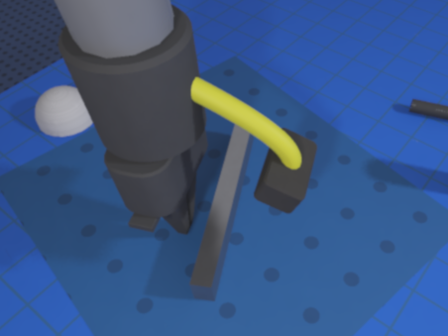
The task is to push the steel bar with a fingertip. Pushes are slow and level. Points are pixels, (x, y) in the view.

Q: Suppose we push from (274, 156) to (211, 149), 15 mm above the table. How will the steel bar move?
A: It slides, and turns counterclockwise by about 25° (seen from above).
